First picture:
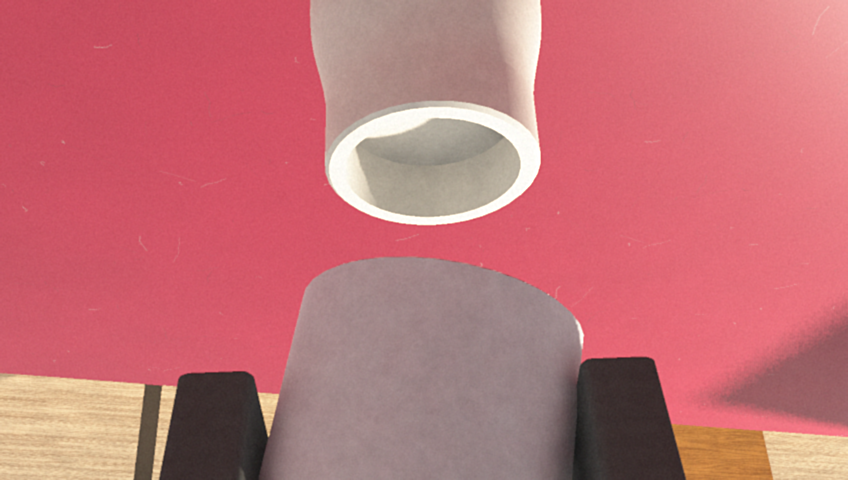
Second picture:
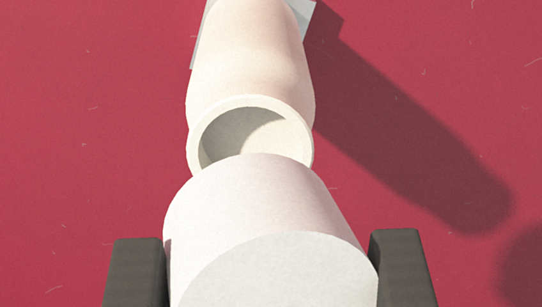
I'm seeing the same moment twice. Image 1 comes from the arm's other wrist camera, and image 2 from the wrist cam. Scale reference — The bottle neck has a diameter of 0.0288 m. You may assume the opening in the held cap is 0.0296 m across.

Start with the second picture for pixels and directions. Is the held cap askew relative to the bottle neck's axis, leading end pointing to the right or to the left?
left

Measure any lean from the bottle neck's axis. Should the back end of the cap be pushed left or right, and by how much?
Left, 11°

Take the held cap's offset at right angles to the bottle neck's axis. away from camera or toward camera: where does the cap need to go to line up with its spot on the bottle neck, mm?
toward camera, 3.2 mm

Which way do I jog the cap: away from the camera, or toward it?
toward
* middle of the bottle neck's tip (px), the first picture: (432, 171)
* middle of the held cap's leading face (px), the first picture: (441, 324)
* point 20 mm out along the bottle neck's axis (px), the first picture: (439, 306)
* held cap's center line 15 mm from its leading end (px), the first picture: (421, 447)
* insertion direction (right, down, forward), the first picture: [-0.04, -0.87, 0.50]
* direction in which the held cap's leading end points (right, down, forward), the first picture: [0.16, -0.86, 0.48]
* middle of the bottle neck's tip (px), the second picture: (250, 154)
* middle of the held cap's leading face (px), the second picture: (250, 228)
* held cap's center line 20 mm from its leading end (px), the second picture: (273, 298)
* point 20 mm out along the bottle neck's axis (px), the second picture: (250, 203)
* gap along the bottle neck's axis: 23.9 mm
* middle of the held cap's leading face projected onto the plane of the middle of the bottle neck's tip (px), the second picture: (250, 166)
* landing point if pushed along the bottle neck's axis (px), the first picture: (433, 157)

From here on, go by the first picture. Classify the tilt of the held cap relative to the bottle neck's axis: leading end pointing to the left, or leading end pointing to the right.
right

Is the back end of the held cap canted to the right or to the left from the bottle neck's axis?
left
